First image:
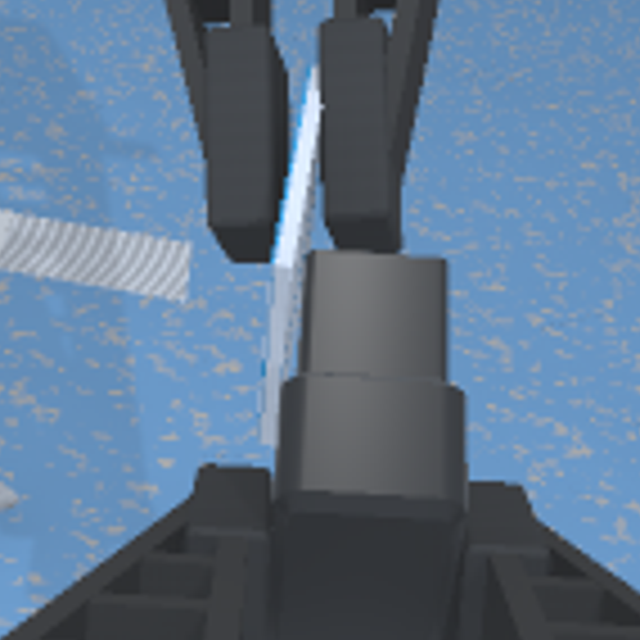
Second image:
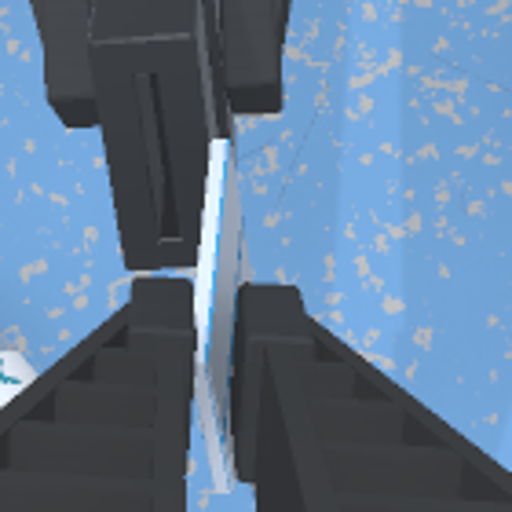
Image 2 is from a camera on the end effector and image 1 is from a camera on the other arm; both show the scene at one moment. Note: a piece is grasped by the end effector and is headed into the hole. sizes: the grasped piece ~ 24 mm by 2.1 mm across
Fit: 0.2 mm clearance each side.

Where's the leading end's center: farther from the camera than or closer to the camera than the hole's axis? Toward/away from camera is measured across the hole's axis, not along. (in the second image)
farther
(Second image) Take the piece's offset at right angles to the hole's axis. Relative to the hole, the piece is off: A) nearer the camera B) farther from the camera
B
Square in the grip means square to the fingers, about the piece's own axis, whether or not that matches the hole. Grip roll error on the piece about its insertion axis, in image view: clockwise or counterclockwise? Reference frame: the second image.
counterclockwise
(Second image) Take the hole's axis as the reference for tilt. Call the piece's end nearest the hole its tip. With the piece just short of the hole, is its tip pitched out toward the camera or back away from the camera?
Out toward the camera
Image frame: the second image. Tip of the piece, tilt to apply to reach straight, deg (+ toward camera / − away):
-10°
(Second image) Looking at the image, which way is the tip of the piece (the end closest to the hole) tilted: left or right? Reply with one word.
right
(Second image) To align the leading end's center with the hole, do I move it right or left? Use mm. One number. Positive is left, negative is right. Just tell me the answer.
9
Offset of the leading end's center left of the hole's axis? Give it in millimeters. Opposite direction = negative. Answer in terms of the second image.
-9
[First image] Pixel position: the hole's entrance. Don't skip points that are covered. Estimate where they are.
(363, 370)
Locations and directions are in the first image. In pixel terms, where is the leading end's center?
(273, 359)
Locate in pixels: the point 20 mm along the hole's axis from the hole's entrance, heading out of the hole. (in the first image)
(368, 209)
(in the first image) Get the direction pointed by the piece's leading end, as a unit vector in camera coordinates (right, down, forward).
[-0.13, 0.70, -0.70]
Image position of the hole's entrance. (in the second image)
(158, 160)
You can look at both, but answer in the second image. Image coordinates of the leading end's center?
(232, 208)
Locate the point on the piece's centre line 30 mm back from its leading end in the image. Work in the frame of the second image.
(213, 416)
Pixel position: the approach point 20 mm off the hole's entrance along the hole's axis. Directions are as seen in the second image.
(151, 268)
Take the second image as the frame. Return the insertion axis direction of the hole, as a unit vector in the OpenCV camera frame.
[0.04, -0.60, 0.80]
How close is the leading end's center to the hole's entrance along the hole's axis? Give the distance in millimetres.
4 mm
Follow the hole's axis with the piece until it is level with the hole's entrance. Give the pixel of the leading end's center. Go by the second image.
(232, 186)
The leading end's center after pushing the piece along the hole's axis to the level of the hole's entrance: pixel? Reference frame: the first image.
(271, 395)
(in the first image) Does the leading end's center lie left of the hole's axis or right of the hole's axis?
left
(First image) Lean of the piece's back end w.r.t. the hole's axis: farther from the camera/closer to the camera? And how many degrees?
farther, 10°
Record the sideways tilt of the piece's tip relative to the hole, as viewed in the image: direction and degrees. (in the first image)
Left, 4°
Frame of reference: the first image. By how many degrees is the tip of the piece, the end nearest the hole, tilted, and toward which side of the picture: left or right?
4° to the left
